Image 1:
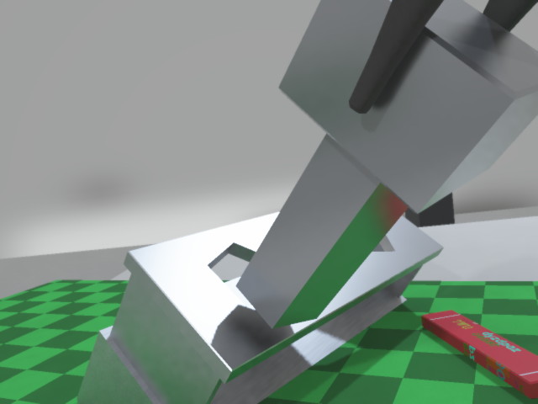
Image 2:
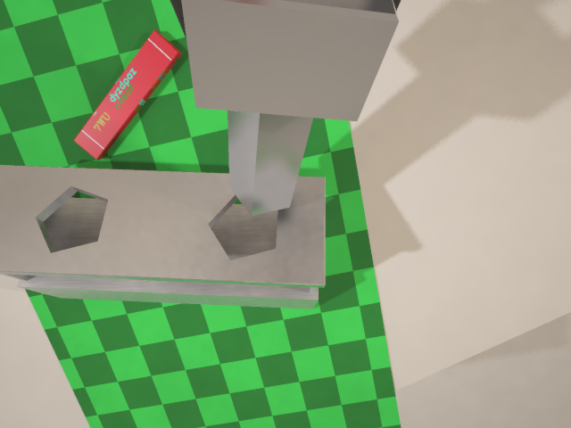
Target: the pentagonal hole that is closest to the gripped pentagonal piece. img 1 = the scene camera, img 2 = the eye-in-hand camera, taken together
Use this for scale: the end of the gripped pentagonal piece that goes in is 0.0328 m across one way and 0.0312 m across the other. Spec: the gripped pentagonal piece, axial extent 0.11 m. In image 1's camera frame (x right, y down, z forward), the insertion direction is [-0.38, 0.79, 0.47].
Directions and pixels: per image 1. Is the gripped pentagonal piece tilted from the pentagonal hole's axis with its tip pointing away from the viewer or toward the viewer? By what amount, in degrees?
9° away
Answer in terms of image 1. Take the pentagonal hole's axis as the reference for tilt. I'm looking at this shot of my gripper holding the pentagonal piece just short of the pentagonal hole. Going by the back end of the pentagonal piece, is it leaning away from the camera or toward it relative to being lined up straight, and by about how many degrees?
Toward the camera, 9°
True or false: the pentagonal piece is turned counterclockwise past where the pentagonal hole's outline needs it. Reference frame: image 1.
True
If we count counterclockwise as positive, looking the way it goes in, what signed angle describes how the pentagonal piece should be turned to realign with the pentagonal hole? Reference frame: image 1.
-2°
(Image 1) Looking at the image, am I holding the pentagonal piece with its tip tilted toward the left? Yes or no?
Yes
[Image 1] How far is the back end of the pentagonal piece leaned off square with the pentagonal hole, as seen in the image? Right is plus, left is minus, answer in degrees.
4°
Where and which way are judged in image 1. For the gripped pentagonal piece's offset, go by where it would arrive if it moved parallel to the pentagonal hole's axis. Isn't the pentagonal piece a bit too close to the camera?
Yes
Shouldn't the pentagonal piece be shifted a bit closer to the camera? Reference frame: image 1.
No
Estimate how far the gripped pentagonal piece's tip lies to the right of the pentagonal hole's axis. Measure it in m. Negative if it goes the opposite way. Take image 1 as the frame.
+0.0118
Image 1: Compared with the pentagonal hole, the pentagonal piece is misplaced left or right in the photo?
Right
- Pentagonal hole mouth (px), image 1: [253, 274]
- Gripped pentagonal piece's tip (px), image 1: [278, 291]
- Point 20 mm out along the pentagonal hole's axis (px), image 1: [272, 237]
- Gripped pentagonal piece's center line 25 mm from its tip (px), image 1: [307, 249]
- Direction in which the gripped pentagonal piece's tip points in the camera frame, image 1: [-0.39, 0.69, 0.61]
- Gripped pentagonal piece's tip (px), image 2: [263, 189]
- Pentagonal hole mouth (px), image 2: [246, 225]
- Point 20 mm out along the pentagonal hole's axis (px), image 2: [241, 211]
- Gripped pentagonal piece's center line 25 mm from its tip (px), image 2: [266, 159]
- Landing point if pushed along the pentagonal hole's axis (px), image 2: [264, 196]
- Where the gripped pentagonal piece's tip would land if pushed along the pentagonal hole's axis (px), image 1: [268, 309]
